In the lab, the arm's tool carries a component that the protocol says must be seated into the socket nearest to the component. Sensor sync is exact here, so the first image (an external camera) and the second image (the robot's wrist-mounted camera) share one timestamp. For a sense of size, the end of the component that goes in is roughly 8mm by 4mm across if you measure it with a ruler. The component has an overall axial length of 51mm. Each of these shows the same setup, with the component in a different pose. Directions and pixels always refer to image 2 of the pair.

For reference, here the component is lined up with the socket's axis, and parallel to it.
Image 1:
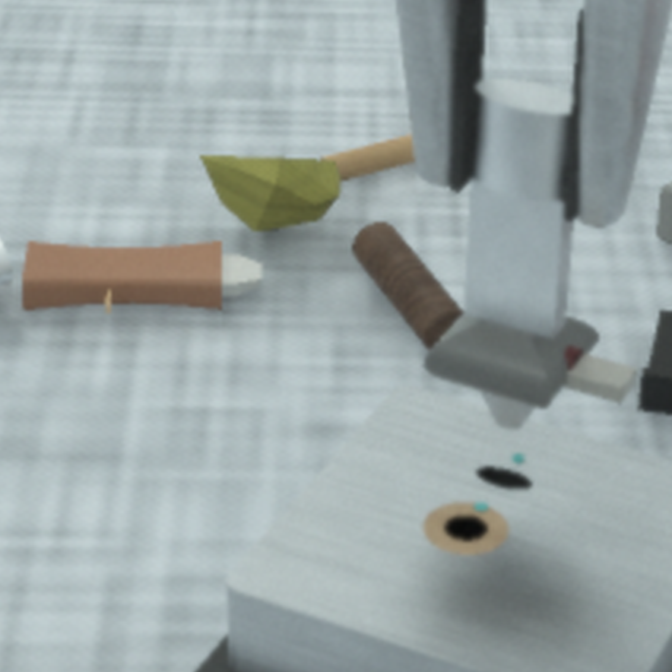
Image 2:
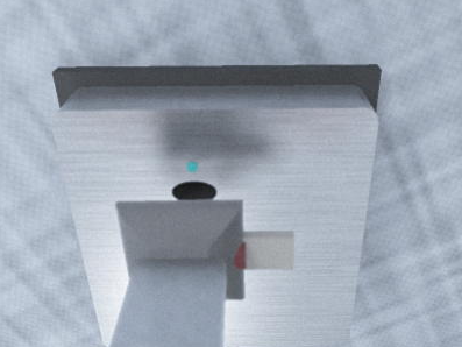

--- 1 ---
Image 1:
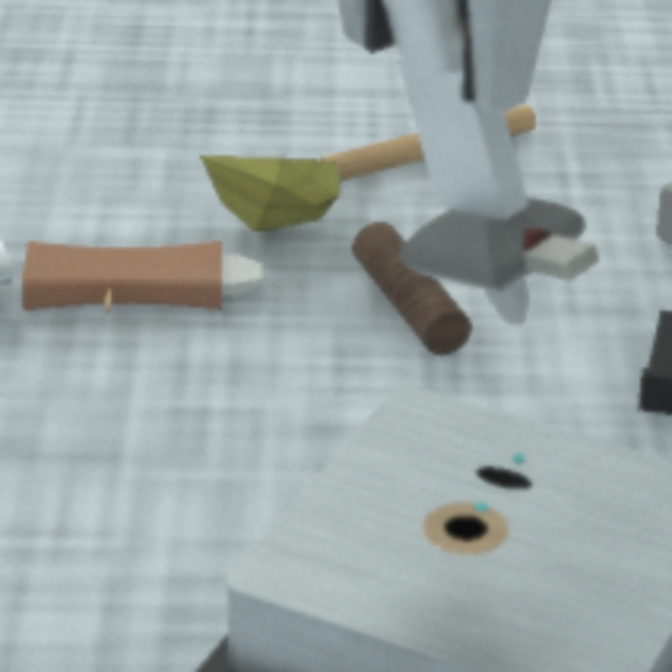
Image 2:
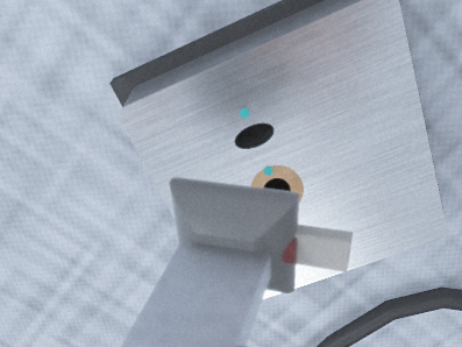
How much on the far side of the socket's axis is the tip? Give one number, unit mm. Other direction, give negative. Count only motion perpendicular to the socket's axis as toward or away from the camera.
0.0
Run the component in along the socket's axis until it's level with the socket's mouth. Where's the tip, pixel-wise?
(254, 136)

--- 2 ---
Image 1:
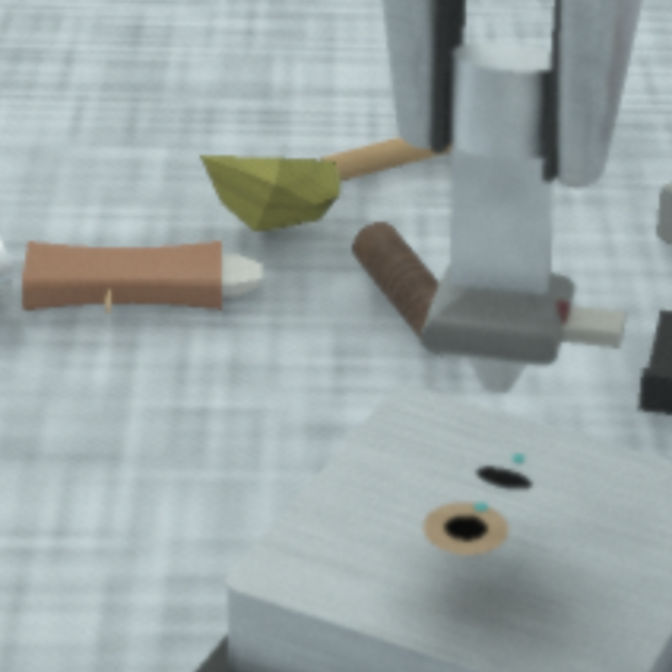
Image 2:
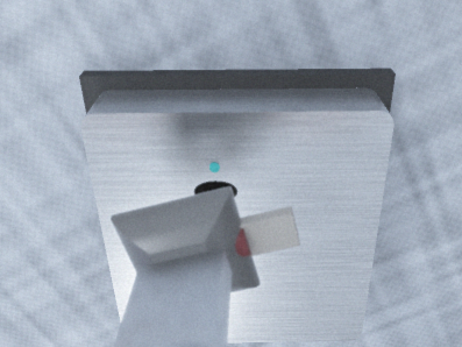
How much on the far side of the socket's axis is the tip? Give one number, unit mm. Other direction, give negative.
-1.6
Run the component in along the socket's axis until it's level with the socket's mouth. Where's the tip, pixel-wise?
(200, 181)

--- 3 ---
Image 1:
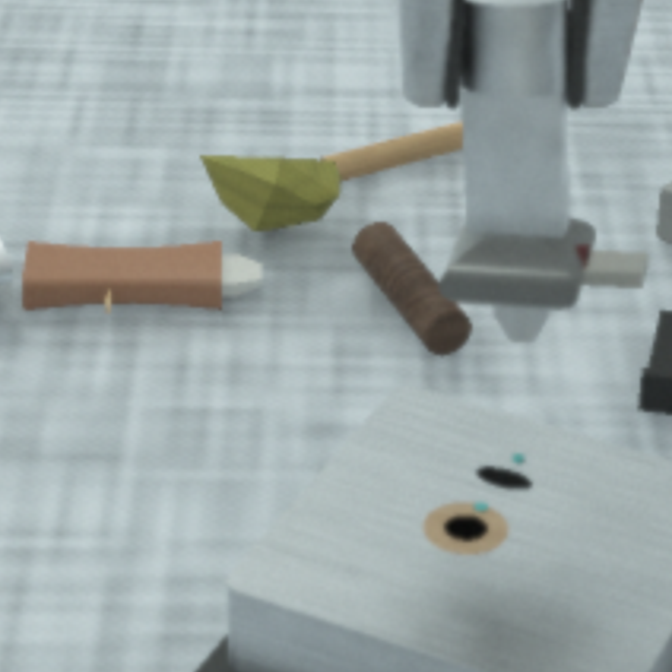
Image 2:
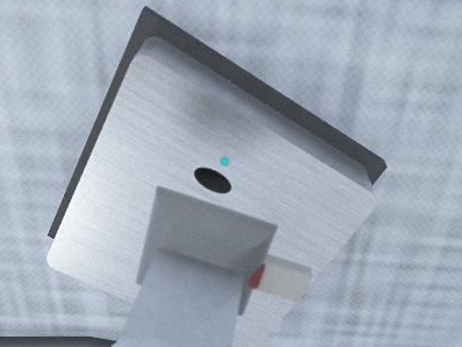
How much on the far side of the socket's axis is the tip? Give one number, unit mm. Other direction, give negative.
-3.4
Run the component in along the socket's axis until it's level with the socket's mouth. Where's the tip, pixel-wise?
(220, 166)

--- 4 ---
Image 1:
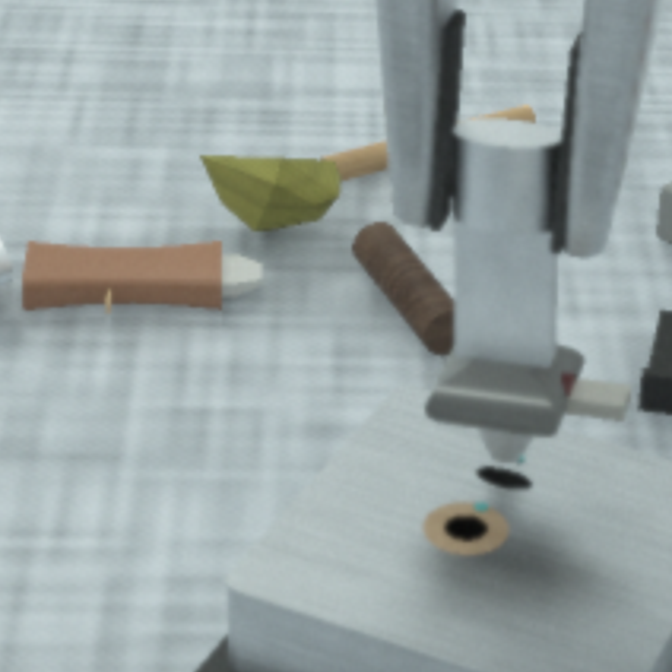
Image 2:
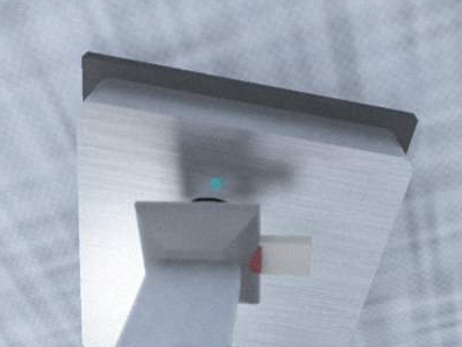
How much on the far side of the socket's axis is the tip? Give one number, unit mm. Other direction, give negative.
0.0
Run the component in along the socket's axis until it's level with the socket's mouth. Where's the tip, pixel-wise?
(212, 209)
